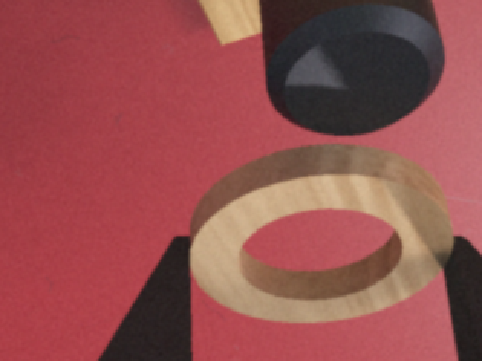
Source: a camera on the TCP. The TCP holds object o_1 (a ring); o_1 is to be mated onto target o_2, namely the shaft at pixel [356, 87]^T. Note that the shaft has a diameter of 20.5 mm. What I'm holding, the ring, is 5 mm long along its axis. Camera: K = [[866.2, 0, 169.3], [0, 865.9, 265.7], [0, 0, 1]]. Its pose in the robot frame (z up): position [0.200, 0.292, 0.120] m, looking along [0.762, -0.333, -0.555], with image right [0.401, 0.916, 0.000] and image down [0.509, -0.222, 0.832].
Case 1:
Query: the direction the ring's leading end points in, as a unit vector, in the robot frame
[0.00, 0.00, -1.00]

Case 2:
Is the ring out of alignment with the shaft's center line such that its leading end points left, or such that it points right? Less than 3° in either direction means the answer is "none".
none

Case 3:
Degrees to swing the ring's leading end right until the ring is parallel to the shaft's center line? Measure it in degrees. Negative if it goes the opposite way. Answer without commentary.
0

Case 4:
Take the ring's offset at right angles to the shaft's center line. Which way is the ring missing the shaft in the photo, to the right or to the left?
It's missing it to the left.

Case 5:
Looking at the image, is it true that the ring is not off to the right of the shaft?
Yes

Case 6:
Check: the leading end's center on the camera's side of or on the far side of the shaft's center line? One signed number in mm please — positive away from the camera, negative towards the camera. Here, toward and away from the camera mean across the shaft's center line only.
24.6

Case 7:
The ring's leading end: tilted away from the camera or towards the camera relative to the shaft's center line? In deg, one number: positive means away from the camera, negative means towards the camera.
0

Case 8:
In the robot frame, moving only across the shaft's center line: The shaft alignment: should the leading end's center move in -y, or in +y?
+y

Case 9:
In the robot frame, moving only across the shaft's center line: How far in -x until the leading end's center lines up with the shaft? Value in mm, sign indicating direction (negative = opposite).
23.0

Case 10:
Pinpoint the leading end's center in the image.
(315, 227)

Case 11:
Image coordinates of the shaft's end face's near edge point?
(351, 33)

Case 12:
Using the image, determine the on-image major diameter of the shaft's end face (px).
148 px

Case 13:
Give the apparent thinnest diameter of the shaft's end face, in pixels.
101 px

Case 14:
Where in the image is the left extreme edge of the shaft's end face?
(284, 99)

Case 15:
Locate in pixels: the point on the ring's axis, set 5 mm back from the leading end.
(319, 257)

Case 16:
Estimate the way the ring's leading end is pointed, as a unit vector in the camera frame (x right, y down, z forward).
[0.00, -0.83, 0.56]

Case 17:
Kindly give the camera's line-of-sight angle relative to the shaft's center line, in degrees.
46°

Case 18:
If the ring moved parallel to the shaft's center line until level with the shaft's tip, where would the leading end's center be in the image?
(315, 220)
